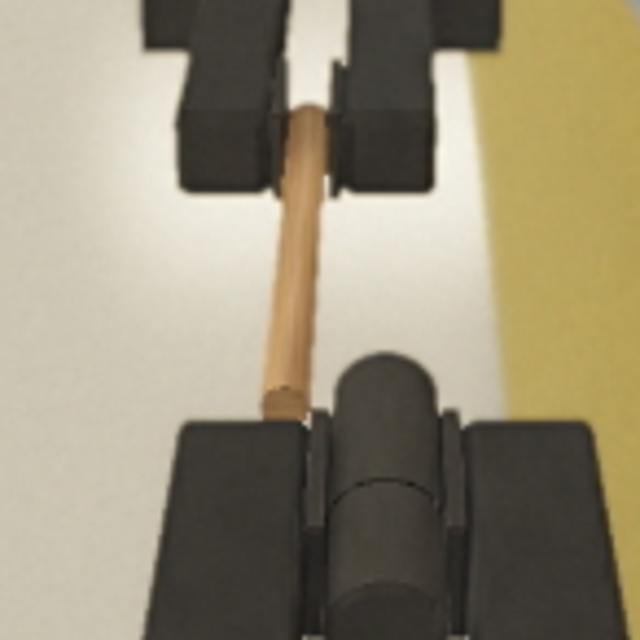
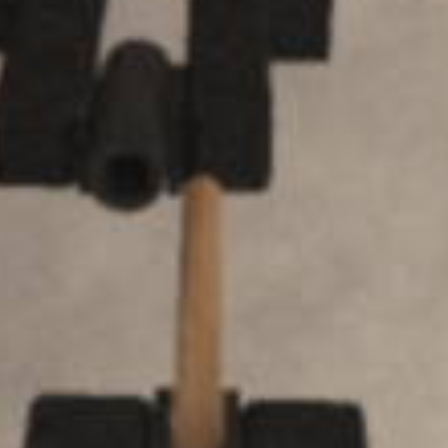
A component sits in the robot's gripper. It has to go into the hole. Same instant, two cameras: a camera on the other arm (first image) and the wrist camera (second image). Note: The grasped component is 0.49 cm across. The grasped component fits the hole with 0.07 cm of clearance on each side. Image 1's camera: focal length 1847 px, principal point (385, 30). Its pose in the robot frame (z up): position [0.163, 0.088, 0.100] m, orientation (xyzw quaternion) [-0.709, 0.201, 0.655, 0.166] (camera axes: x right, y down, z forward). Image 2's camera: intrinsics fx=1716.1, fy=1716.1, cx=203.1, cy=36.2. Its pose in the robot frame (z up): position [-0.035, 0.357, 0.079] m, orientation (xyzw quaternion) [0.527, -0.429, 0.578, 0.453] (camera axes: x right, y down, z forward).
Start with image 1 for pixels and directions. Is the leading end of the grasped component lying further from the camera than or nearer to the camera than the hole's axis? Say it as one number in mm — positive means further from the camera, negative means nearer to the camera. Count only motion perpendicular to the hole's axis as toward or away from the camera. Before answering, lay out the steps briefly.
Image 1: leading end at (285, 407), hole at (385, 395)
Image 2: leading end at (202, 194), hole at (125, 177)
Let g be the gap along the axis, d the offset away from image 1's camera, and s the offset to the right in image 1
s ≈ -9.5 mm
In image 1 it looks -1.1 mm out along the axis: 0.57 g - 0.82 d - 0.04 s = -1.1
In image 2 it looks 1.0 mm out along the axis: 0.48 g + 0.87 d + 0.12 s = 1.0
Solving: g = 0.5 mm, d = 2.2 mm
Answer: +2.2
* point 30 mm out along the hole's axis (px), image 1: (385, 236)
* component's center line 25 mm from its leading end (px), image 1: (296, 271)
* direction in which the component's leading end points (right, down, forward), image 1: [0.00, 0.40, -0.92]
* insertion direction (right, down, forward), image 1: [0.00, 0.40, -0.92]
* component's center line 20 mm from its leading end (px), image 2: (200, 279)
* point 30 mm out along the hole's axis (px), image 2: (110, 309)
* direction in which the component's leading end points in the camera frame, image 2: [0.01, -0.40, 0.92]
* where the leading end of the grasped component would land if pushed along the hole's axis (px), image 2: (202, 192)
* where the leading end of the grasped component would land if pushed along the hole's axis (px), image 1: (284, 411)
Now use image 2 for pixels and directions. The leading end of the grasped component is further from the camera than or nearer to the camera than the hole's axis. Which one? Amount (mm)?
1.3 mm further
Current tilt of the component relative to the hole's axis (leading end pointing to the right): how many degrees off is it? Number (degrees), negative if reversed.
0
